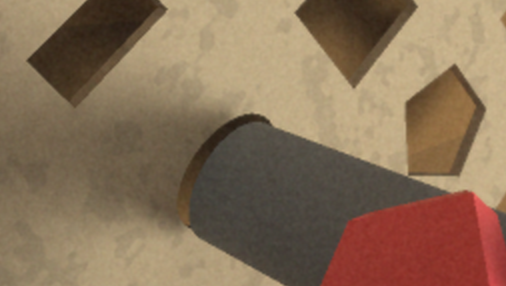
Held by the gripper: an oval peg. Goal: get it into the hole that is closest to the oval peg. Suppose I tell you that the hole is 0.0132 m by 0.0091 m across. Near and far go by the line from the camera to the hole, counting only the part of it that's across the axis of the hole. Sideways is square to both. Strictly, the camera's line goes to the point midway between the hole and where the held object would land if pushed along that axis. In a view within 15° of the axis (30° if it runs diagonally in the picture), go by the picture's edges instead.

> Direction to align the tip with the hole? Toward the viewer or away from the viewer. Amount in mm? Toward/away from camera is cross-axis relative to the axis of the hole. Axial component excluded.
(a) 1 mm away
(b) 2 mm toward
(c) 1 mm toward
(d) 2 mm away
a
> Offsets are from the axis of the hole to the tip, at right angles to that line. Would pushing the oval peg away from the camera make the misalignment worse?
No
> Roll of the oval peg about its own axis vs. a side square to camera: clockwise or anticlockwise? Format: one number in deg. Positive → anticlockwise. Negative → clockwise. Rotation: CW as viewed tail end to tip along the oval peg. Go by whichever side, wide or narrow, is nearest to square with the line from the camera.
-7
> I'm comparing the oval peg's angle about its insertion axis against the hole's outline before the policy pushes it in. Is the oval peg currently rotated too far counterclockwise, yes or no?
Yes.
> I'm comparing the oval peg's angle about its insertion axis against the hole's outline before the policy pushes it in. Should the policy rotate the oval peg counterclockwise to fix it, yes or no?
No.
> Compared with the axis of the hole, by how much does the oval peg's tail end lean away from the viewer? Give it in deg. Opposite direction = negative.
-1
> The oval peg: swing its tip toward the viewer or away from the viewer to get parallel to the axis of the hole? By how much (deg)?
toward, 1°
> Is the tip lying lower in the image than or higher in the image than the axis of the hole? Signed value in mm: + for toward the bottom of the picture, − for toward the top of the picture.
1
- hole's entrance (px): (228, 170)
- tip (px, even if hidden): (231, 178)
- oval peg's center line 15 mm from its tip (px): (321, 220)
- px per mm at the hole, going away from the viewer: 7.9
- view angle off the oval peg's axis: 36°
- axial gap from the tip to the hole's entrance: 2 mm
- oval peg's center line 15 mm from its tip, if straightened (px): (324, 220)
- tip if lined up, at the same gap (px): (240, 176)
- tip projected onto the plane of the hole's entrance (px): (219, 173)
